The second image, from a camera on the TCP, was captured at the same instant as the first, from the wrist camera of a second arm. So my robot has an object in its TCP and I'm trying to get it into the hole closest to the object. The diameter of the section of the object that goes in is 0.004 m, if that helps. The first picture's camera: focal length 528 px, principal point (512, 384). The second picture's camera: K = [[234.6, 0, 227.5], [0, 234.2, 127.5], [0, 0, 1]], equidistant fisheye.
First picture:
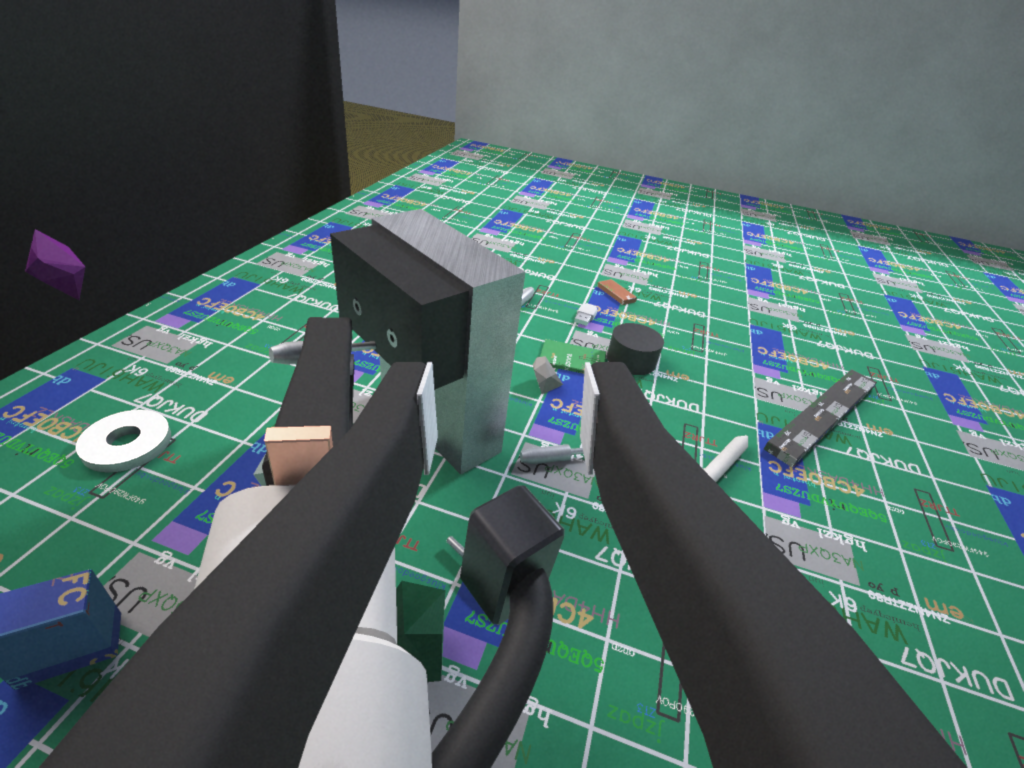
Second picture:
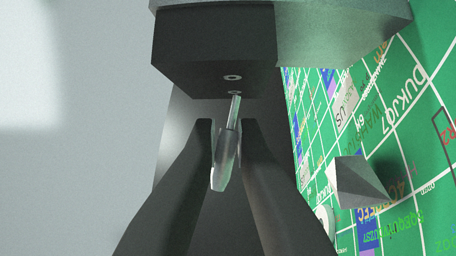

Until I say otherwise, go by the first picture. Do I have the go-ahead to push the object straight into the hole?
Not yet. Tilt the object's back end 12.1 degrees toward the bottom of the picture and 4.2 degrees further from the camera, pivoting on its tip. Move the object 0.6 mm toward the top of the picture and 3.3 mm nearer to the camera. Then guide it straight in.
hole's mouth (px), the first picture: (392, 338)
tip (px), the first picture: (375, 345)
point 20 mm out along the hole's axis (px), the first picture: (355, 350)
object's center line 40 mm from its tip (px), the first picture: (293, 352)
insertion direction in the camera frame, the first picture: [0.75, -0.34, 0.57]
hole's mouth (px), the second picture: (232, 77)
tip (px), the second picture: (237, 94)
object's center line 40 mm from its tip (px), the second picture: (221, 172)
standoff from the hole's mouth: 8.4 mm
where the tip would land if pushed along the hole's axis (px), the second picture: (237, 78)
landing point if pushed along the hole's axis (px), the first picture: (389, 340)
